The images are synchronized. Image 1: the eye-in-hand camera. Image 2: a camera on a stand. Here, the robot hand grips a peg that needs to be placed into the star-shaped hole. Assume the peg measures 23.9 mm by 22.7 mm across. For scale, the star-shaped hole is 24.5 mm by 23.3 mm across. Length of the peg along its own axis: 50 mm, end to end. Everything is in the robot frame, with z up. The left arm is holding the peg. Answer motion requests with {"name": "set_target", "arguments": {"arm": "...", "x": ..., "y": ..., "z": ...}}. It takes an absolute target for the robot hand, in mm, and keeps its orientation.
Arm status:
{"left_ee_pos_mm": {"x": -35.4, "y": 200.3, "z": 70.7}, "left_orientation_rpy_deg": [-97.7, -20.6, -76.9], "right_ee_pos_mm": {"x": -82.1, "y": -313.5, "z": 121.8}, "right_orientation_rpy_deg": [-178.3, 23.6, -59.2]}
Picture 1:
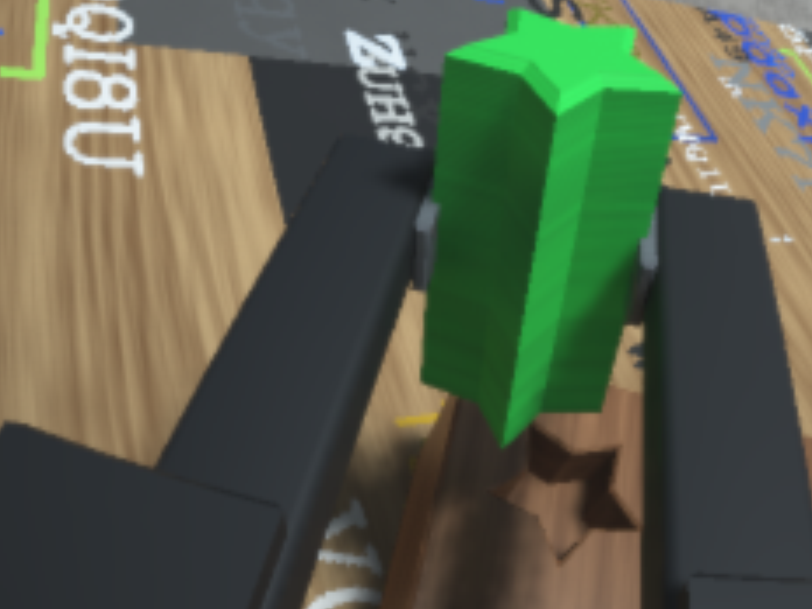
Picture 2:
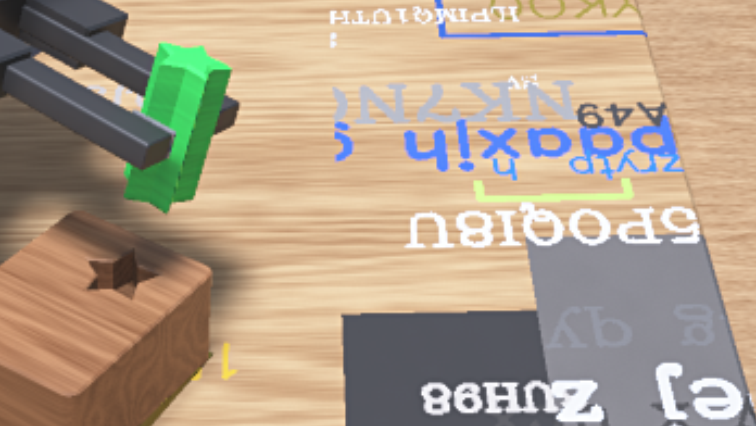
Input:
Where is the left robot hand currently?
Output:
{"x": -35.4, "y": 200.3, "z": 70.7}
